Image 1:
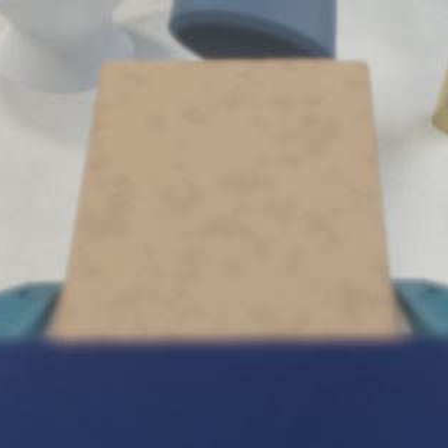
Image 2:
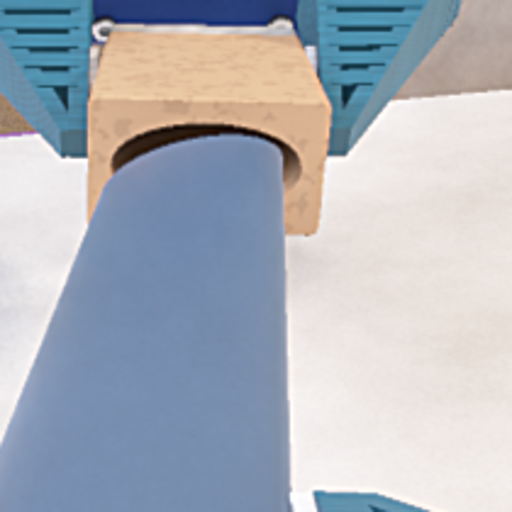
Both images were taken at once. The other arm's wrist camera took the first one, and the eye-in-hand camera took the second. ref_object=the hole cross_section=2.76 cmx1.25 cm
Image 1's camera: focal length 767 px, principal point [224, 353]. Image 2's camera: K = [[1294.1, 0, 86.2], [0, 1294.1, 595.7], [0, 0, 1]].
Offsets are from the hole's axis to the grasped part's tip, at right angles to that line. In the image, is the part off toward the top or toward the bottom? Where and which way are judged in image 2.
Top
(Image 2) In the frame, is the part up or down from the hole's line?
It's up from the line in the frame.
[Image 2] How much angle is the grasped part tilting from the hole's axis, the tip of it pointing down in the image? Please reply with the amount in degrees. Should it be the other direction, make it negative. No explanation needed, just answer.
-1
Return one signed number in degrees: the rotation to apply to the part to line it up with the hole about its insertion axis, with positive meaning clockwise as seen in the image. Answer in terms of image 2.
15
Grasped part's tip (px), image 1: [252, 53]
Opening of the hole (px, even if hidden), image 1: [235, 117]
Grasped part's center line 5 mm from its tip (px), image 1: [254, 31]
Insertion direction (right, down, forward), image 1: [-0.03, 0.85, -0.52]
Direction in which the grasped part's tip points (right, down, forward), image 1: [-0.09, 0.85, -0.52]
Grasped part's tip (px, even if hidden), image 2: [191, 176]
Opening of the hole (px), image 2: [205, 167]
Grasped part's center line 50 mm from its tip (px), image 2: [165, 303]
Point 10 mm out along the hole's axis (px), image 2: [206, 186]
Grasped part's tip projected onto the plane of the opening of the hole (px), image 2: [190, 155]
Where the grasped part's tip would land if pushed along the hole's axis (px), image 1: [251, 108]
